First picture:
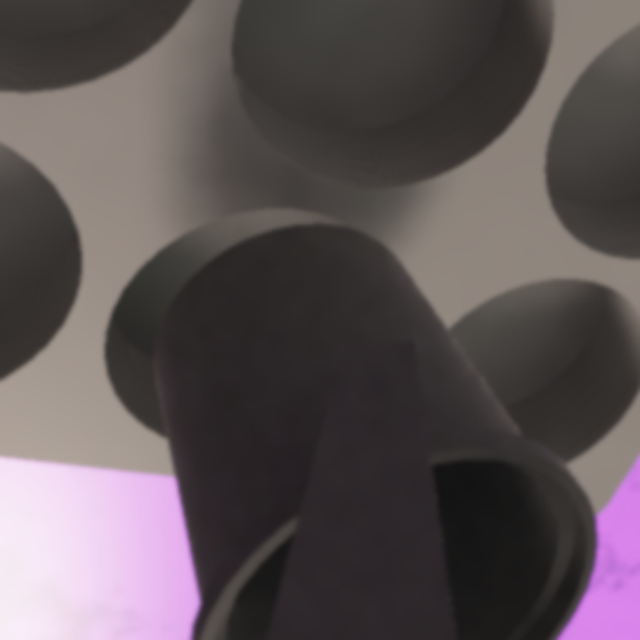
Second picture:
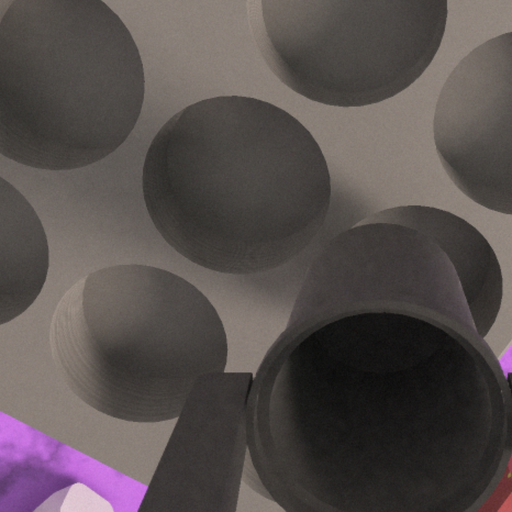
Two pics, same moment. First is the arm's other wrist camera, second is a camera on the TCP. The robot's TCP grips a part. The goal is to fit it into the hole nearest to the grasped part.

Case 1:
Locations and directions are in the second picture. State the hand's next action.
Swing the part's rear end 4° further from the camera, pivoting on its leading end. Shift the part 6 mm to the right and 3 mm further from the camera. Then push it straight in.
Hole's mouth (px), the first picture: (260, 337)
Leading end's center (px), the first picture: (291, 340)
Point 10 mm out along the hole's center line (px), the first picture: (276, 397)
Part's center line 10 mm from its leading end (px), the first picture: (318, 403)
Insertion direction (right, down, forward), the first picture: [-0.29, -0.45, 0.85]
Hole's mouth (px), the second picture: (412, 290)
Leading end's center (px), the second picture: (381, 300)
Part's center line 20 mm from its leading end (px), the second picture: (380, 362)
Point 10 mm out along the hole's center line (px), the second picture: (415, 319)
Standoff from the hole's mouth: 9 mm
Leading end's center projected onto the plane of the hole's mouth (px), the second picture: (381, 276)
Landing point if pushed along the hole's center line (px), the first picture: (276, 290)
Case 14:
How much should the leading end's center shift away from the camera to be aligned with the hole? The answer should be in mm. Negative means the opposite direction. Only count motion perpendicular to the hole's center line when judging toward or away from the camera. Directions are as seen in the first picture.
6
